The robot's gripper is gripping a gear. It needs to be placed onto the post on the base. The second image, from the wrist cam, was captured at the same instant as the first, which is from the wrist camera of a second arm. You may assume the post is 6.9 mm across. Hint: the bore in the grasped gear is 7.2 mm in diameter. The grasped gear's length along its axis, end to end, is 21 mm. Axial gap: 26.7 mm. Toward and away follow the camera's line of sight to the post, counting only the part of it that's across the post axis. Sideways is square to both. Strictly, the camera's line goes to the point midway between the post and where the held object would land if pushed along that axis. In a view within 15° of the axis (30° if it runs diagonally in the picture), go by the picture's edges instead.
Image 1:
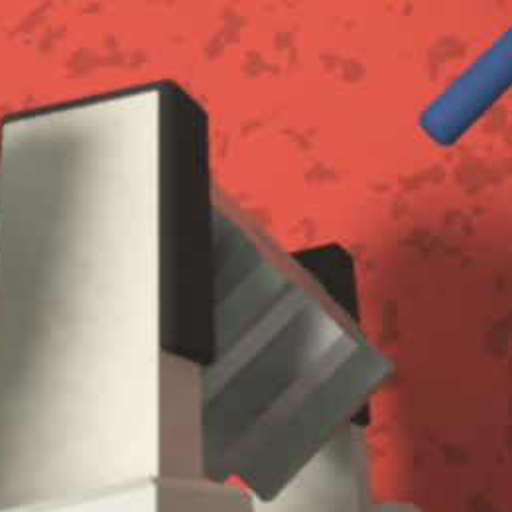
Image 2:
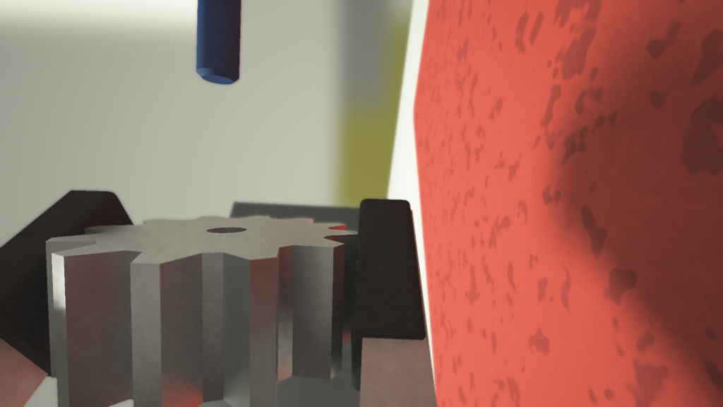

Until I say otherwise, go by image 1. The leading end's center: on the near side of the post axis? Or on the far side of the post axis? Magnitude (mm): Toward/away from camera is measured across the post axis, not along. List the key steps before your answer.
Image 1: leading end at (268, 243), post at (431, 134)
Image 2: leading end at (227, 230), post at (218, 80)
Let g be the gap along the axis, d the offset away from image 1's camera, and s the offset downward in image 1
s ≈ -5.0 mm
In image 1 it looks 26.7 mm out along the axis: 0.98 g + 0.17 d = 26.7
In image 2 it looks 2.2 mm across the axis (right is positive): 1.0 d + 0.01 s = 2.2
Solving: g = 26.9 mm, d = 2.2 mm
Answer: far side, 2.2 mm

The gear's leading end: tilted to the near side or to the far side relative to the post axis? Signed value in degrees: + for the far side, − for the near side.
-1

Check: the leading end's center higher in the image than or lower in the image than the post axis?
higher

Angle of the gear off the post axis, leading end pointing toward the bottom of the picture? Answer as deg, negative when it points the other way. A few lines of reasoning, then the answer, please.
Leading end at (268, 243)
10 mm back along its center line: (211, 296)
If it were straight, that would be at (211, 297)
The difference has a component of 0.7 px toward the top of the picture
At about 7.35 px/mm, that's 0.7 / 7.35 = 0.1 mm
Its tail end leans asin(0.1 / 10) = 1° that way, so its leading end points toward the bottom of the picture
Answer: 1
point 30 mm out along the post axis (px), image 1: (275, 286)
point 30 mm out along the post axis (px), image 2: (214, 252)
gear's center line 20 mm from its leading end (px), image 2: (227, 330)
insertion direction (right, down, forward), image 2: [0.05, -1.00, -0.05]
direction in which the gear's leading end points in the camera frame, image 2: [0.03, -1.00, -0.07]
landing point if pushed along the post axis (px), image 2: (230, 89)
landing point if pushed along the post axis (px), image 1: (405, 112)
